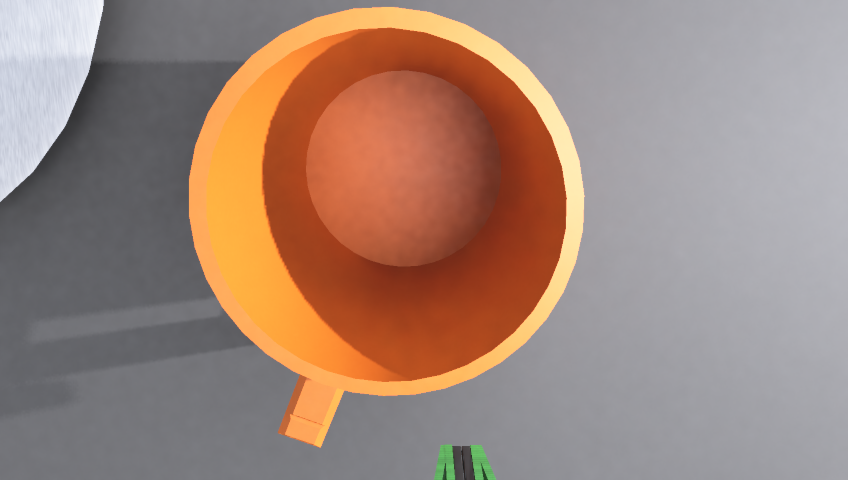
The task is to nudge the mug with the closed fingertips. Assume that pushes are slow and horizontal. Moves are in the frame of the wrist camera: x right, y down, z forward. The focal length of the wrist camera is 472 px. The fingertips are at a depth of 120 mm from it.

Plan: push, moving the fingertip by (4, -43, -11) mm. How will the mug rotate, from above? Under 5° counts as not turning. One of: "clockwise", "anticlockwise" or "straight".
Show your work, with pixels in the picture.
The push goes from (460, 459) to (482, 295).
In the picture, it goes mostly up.
The center of mass is at (392, 204). Projected to the push's height, it's at (379, 237).
The push's line passes right of the center of mass.
Pushing up, right of the center of mass, turns it counterclockwise.
Answer: anticlockwise

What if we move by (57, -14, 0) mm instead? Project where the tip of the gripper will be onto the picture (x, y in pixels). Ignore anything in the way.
(683, 405)

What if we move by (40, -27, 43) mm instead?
(566, 322)
